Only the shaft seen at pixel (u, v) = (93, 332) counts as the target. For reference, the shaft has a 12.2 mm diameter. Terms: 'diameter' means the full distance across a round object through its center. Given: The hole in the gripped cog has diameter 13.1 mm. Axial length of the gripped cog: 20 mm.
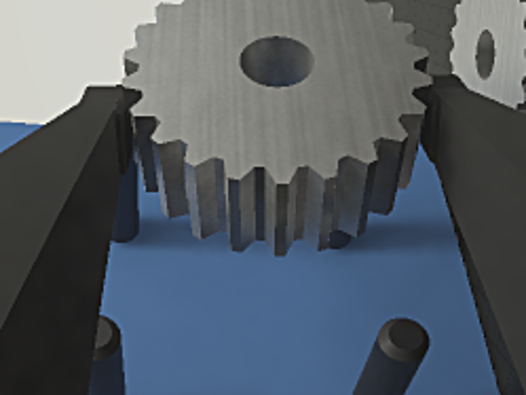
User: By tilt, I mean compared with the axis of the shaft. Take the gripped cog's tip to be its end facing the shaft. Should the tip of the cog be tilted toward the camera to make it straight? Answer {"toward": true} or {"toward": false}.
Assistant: {"toward": true}
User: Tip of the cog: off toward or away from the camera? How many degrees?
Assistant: Away, 3°
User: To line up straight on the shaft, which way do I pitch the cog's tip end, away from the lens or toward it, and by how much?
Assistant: Toward the lens, 3°
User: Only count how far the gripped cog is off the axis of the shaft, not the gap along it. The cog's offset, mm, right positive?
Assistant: 35.4 mm
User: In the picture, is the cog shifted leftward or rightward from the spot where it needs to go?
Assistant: It's shifted rightward.
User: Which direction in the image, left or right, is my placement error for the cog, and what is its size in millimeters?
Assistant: Right, 35.4 mm
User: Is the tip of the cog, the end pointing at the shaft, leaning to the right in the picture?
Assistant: Yes
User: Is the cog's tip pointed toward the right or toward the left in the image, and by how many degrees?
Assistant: Toward the right, 6°
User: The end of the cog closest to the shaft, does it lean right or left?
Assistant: It leans right.
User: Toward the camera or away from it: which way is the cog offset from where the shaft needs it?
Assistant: Away
